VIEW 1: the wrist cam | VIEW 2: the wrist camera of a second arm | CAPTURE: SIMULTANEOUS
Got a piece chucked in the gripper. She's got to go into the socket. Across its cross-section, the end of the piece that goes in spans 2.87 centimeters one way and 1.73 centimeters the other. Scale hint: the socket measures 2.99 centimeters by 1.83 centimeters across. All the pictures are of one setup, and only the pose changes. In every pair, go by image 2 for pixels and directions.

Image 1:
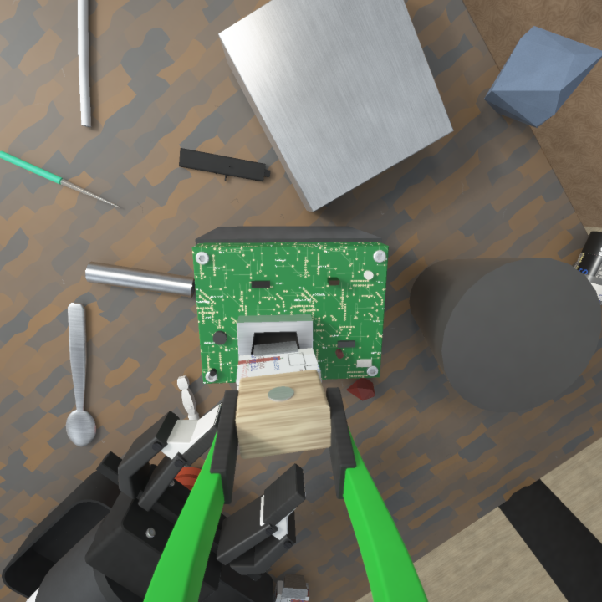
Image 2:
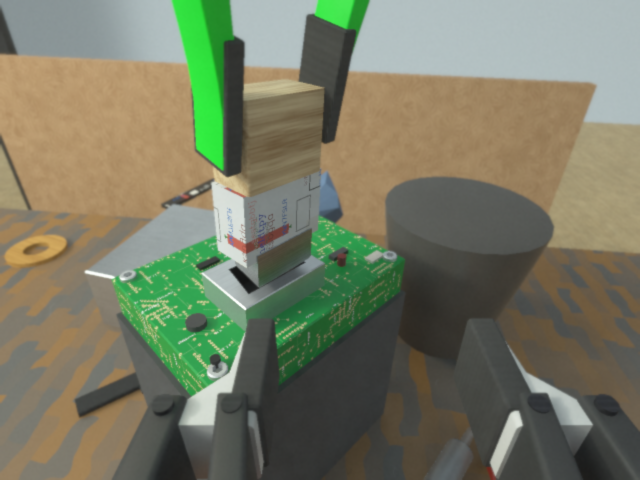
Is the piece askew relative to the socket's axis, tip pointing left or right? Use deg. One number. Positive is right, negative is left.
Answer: -2
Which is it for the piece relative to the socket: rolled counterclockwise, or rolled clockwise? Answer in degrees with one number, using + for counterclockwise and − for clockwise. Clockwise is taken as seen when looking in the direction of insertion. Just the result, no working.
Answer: 4
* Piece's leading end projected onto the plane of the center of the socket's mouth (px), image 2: (271, 271)

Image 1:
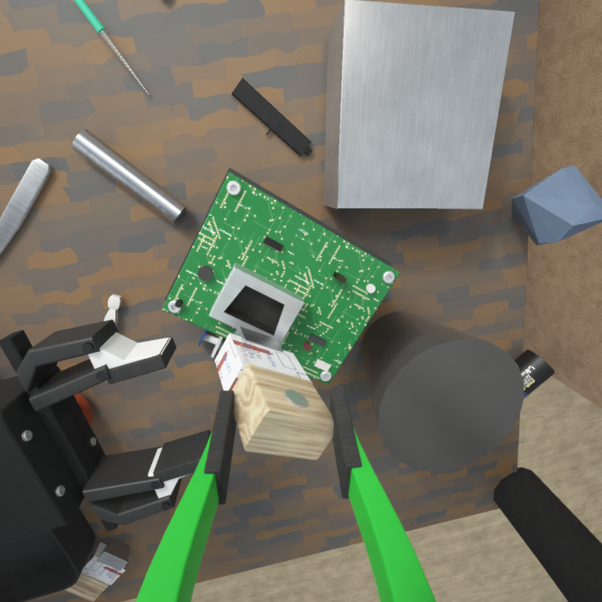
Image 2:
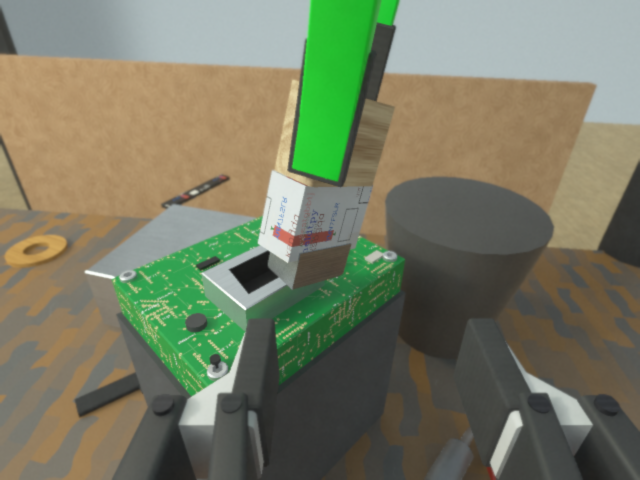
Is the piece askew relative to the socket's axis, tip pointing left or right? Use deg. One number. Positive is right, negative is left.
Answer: -13
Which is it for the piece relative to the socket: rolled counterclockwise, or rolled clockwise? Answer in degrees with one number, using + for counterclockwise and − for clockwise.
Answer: 0
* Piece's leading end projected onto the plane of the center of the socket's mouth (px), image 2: (303, 281)

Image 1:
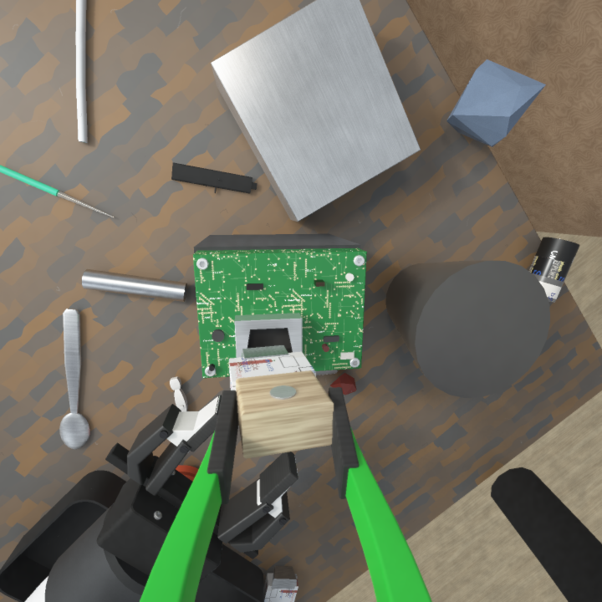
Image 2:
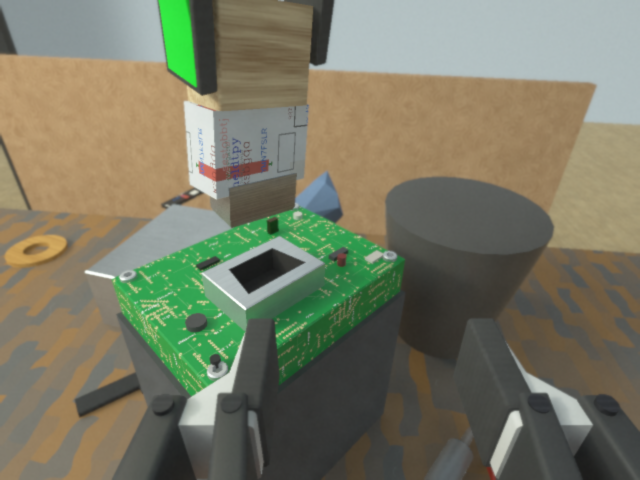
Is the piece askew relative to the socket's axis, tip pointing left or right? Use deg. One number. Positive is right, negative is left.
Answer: -4
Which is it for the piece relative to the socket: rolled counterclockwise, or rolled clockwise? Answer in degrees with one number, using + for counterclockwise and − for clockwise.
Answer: 0
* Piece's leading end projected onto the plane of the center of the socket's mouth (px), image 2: (254, 272)

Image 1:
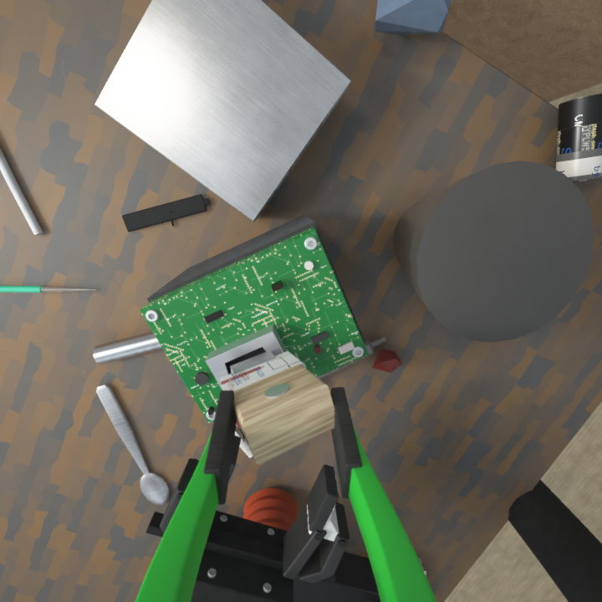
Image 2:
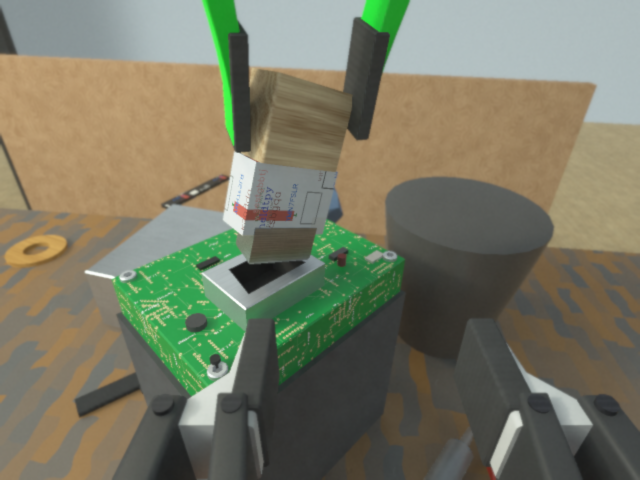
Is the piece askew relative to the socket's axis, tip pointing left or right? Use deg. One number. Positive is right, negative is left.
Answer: -14
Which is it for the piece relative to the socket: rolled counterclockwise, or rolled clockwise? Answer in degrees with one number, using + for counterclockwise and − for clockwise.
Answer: -9
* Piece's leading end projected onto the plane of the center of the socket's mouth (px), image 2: (270, 265)

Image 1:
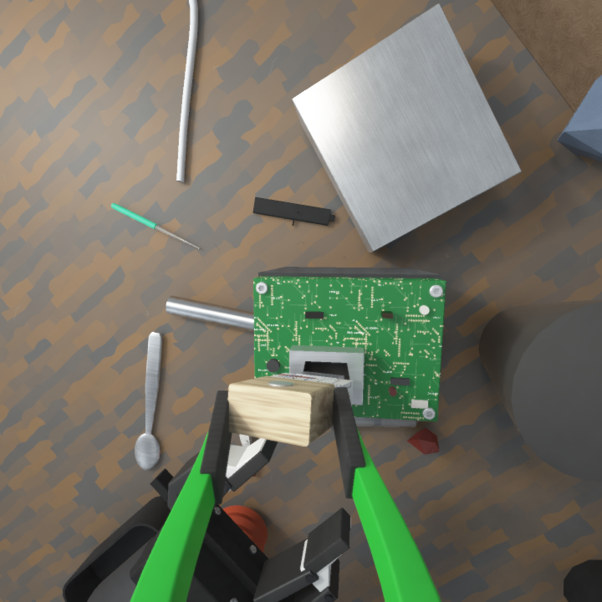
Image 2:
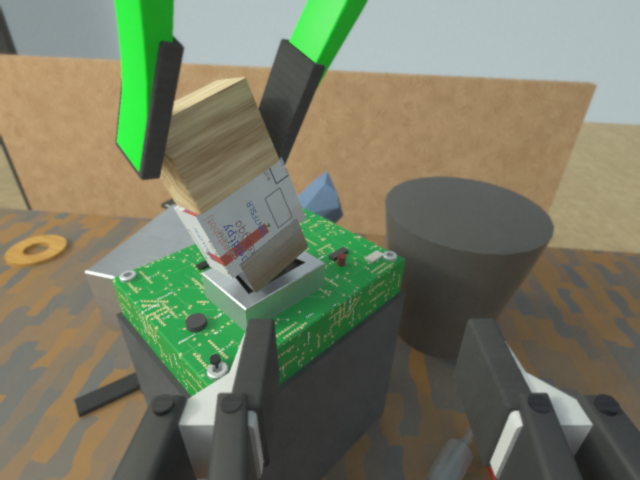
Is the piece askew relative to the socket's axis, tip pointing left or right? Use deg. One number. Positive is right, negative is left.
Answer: 19
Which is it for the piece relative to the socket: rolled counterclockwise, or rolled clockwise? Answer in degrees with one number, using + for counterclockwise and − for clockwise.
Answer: 0
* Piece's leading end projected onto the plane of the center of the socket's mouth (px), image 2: (271, 273)

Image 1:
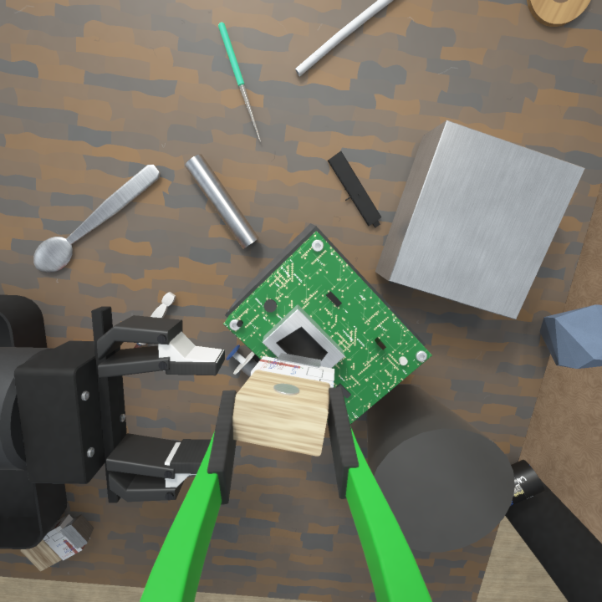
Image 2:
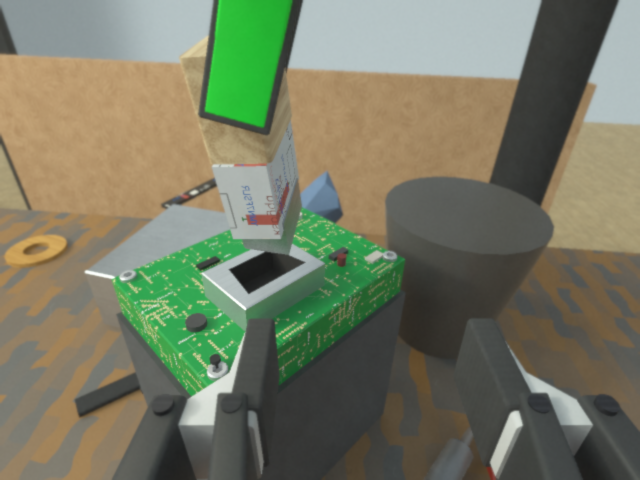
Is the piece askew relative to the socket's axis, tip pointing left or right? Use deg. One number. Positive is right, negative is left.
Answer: 7
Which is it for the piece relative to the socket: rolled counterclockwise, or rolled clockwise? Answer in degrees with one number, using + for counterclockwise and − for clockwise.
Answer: 38
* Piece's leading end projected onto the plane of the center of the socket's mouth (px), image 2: (276, 272)
